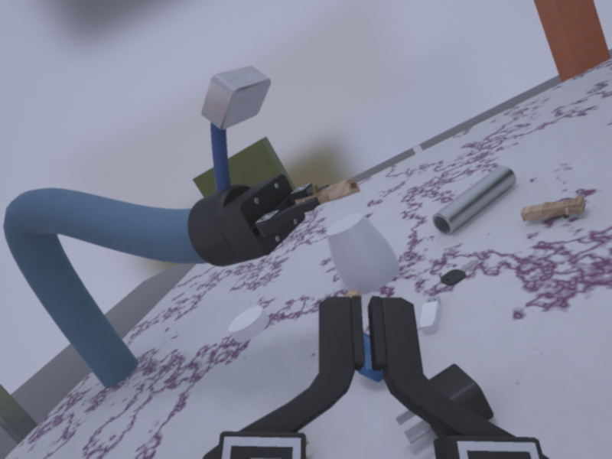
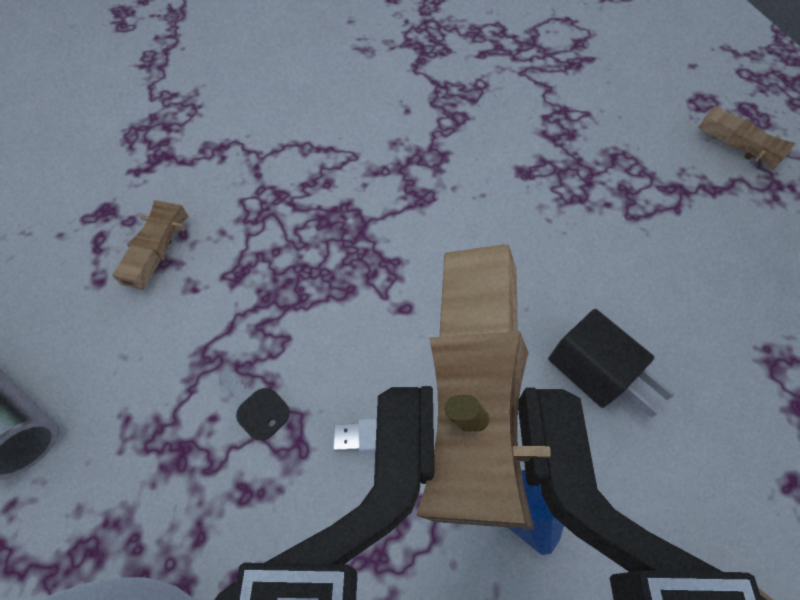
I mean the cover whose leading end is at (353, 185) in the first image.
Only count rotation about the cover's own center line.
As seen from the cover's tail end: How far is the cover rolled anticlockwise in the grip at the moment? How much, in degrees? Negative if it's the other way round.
+21
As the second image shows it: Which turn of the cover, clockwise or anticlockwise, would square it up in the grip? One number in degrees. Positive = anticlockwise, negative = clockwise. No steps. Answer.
-21
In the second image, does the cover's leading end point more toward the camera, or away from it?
Away
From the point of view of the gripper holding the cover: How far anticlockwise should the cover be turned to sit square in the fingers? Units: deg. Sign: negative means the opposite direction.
-21
